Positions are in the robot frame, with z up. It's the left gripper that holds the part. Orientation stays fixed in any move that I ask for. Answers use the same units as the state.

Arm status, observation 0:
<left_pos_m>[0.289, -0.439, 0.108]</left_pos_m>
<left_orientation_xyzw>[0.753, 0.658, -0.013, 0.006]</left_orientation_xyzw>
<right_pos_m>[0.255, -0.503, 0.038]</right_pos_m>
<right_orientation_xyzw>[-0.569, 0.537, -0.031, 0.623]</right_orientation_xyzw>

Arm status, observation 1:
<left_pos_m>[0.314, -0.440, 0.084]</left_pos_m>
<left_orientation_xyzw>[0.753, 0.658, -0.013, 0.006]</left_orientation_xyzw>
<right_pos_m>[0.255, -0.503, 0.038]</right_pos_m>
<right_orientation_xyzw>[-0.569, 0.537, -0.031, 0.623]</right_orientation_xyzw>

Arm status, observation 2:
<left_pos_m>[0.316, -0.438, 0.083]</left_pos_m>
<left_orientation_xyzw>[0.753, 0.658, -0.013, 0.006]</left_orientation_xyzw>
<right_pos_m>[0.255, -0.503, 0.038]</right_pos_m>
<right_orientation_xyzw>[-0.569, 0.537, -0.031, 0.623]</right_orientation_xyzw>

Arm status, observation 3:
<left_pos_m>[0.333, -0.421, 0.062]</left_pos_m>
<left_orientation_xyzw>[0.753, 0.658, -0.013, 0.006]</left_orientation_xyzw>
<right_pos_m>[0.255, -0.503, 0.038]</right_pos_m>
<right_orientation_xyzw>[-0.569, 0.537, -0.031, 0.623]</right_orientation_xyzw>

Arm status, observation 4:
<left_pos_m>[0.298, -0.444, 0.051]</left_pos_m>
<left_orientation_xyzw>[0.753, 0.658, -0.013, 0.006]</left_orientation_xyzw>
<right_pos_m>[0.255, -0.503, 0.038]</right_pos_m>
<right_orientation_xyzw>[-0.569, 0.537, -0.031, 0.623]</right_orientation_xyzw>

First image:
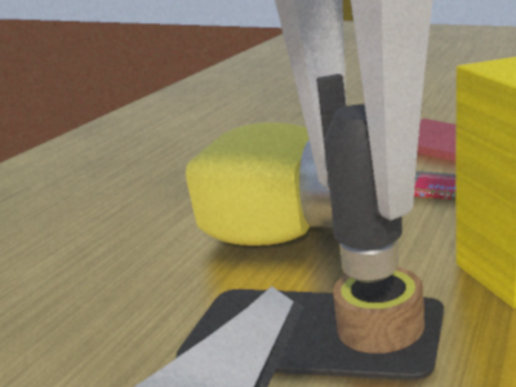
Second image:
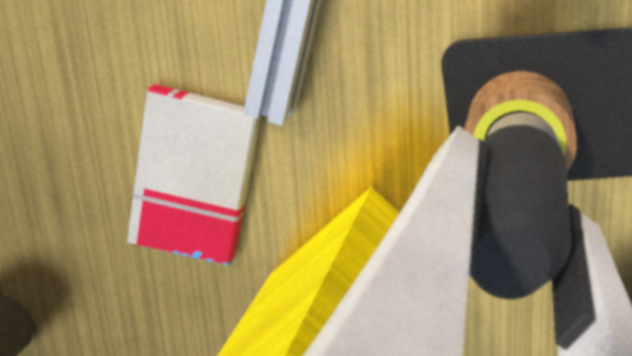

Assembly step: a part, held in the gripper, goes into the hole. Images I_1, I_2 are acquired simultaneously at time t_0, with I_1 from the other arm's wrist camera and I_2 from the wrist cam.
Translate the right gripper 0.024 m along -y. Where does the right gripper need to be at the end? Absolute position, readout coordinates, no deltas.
[0.255, -0.527, 0.038]

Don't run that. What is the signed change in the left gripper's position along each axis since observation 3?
[-0.035, -0.023, -0.011]

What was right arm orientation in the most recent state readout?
[-0.569, 0.537, -0.031, 0.623]

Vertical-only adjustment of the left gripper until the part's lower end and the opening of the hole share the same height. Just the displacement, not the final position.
[0.000, 0.000, -0.008]
